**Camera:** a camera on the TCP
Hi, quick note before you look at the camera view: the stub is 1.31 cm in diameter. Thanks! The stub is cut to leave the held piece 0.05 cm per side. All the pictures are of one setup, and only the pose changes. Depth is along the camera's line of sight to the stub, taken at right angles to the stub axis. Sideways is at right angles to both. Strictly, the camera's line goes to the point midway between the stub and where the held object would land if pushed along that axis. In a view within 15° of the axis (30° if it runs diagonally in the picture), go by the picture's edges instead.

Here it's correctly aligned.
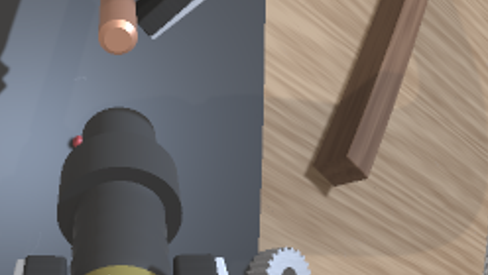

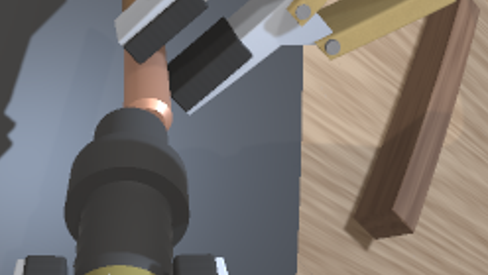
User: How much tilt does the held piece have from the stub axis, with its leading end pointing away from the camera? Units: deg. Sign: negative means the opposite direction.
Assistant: 0
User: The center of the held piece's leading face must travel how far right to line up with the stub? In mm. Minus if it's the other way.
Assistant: +4.5
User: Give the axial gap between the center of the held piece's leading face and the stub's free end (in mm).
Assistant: 5.4 mm

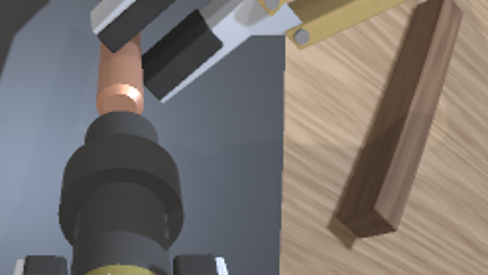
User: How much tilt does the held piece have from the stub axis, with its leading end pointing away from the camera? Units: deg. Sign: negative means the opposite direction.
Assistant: 0
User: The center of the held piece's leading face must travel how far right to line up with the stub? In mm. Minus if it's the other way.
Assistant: -0.4
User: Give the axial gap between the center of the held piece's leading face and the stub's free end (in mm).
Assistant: 12.5 mm

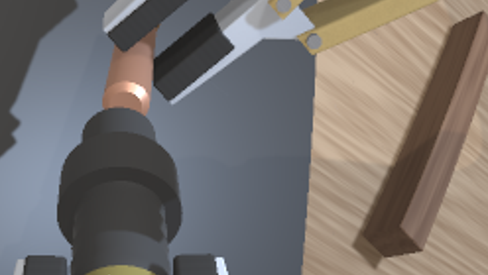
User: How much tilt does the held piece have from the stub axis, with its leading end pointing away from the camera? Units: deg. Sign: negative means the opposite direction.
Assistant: -2
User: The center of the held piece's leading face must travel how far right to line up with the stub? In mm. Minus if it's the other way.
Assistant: +0.4
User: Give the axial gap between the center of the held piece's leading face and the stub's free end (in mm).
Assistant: 12.7 mm

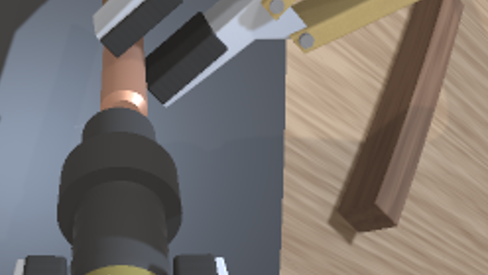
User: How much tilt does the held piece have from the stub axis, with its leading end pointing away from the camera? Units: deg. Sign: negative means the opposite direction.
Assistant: 0
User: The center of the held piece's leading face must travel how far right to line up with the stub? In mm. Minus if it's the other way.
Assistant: +1.3
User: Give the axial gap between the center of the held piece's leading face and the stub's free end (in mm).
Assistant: 10.6 mm

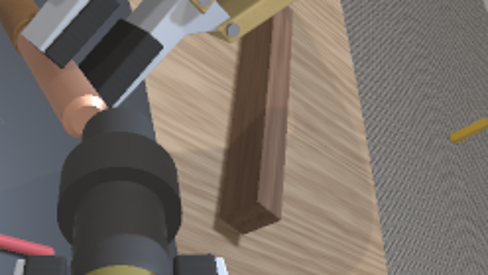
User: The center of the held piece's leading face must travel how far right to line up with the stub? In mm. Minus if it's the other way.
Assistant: -4.1
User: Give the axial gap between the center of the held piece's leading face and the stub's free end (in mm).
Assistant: 11.7 mm

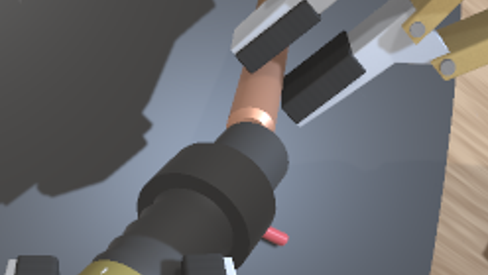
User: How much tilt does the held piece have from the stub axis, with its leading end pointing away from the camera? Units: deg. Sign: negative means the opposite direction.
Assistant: -2
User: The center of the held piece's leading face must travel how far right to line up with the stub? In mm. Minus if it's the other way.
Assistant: -2.4
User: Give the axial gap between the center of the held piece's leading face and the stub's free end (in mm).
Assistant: 12.5 mm
